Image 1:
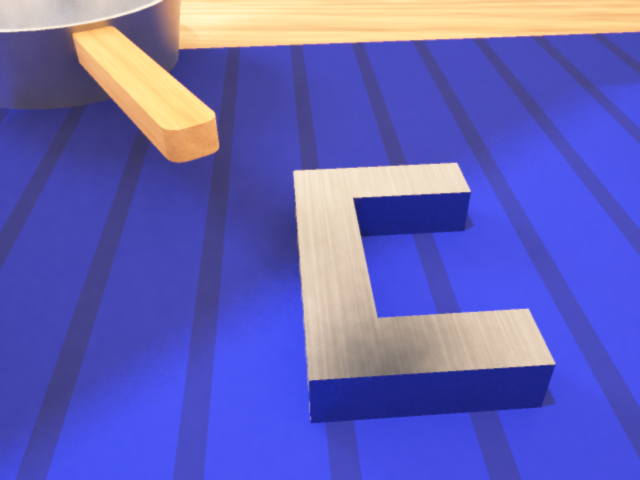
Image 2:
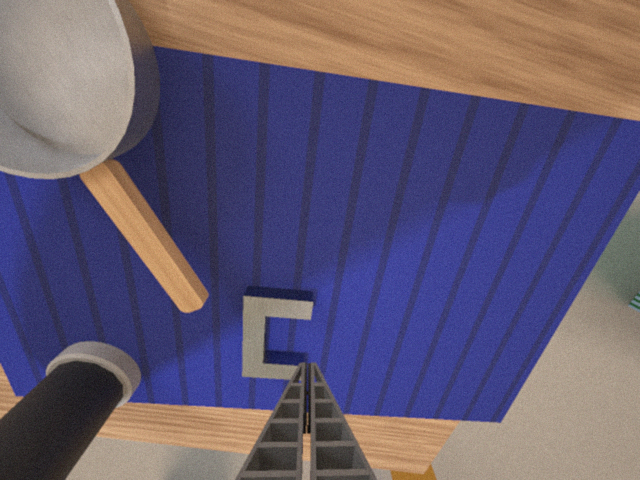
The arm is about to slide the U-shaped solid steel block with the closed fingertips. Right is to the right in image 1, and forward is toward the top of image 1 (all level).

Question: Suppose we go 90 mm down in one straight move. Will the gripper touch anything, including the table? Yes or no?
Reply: No
